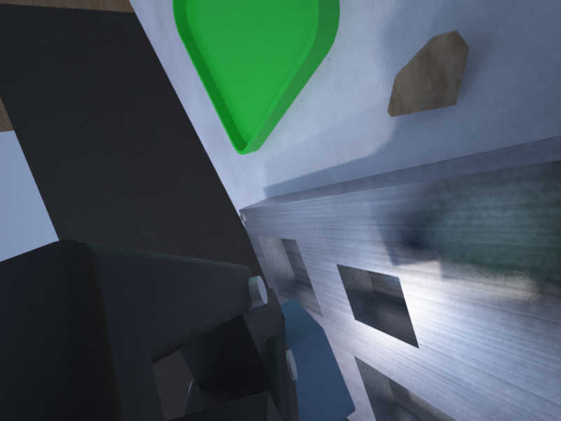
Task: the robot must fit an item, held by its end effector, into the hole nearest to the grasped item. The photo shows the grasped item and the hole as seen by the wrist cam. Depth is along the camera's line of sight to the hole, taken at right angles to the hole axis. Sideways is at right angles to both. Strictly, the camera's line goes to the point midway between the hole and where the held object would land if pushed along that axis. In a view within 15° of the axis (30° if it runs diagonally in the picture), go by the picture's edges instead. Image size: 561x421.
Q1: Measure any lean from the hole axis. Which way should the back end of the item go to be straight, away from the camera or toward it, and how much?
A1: Toward the camera, 12 degrees.

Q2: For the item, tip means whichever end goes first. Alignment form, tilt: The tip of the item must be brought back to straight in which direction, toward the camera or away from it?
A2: The tip must be brought back 12° away from the camera.

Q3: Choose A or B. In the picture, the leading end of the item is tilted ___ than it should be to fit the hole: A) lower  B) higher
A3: A

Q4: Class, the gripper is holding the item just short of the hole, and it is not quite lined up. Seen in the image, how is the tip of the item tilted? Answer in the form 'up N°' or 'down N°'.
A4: down 10°

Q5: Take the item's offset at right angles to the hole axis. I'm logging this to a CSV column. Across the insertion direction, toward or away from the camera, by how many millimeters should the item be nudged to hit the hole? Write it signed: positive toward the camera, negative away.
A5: -5

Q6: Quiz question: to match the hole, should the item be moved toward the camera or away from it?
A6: Away from it

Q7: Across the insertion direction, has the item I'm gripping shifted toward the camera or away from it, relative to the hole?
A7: It has shifted toward the camera.

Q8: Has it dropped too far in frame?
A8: No

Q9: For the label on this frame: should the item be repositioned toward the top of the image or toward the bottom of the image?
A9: Bottom
